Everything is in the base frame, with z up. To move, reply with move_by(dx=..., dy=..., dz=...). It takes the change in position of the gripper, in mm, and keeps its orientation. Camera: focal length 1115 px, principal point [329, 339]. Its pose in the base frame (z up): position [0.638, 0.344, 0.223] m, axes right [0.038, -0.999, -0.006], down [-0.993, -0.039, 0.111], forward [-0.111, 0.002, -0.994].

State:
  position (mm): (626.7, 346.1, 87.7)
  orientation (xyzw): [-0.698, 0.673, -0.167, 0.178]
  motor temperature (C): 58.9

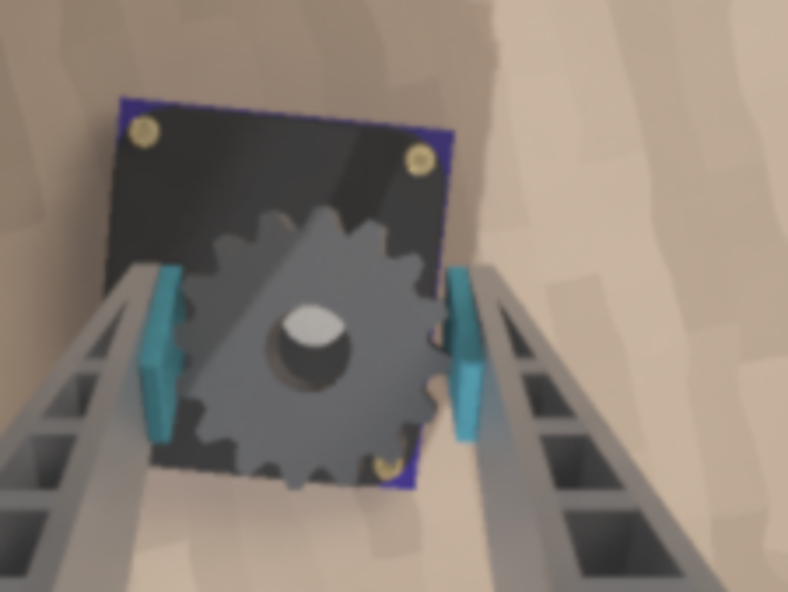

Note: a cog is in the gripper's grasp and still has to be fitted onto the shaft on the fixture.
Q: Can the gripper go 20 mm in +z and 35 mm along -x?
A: move_by(dx=-35.0, dy=0.0, dz=20.0)
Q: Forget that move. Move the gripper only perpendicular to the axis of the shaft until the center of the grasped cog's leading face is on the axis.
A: move_by(dx=2.7, dy=0.7, dz=0.0)
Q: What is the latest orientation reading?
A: [-0.698, 0.673, -0.167, 0.178]
